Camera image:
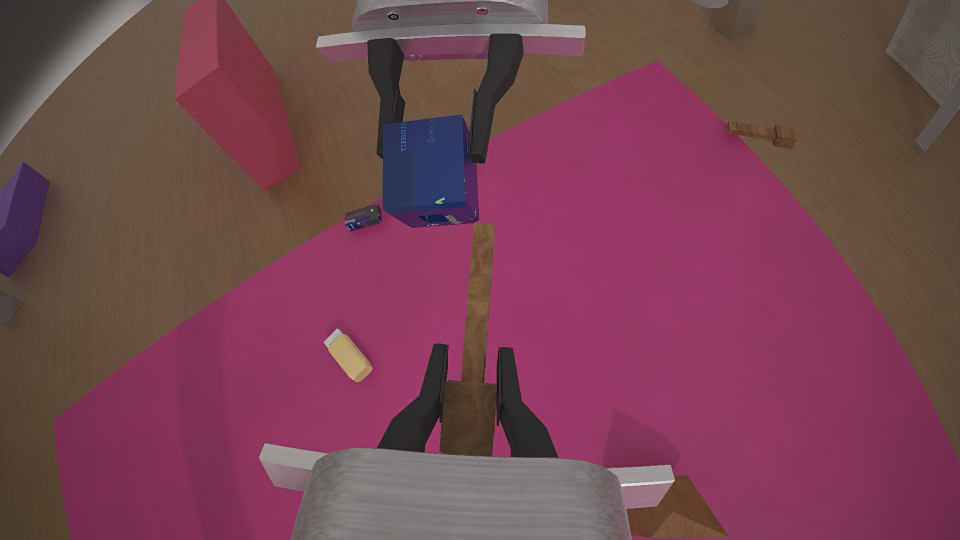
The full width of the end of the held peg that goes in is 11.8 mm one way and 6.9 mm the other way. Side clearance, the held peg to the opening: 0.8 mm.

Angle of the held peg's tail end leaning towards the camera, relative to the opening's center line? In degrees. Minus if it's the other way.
9
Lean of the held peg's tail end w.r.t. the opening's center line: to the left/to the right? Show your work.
Tip at (484, 229)
50 mm back along its center line: (473, 371)
If it were straight, that would be at (491, 370)
The difference has a component of 18.6 px to the left
At about 2.94 px/mm, that's 18.6 / 2.94 = 6.3 mm
Its tail end leans asin(6.3 / 50) = 7° that way, so its tip points to the right
Final answer: Left
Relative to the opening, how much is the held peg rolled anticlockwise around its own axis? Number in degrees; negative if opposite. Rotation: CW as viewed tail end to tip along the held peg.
-5
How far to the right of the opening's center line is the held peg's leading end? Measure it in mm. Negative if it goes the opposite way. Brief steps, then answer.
Tip at (484, 229), opening at (434, 218)
Gap along the axis ≈ 4.4 mm
Pushed straight in, it lands at (484, 216)
Its miss has a component of 49.7 px to the right
Scale that way ≈ 2.82 px/mm
Offset = 49.7 / 2.82 = 17.6 mm
Final answer: 17.6
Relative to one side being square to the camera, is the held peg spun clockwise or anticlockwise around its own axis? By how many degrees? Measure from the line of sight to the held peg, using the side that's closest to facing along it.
Anticlockwise, 4°
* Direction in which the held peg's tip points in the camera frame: [0.07, -0.96, 0.26]
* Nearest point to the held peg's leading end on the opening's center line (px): (434, 230)
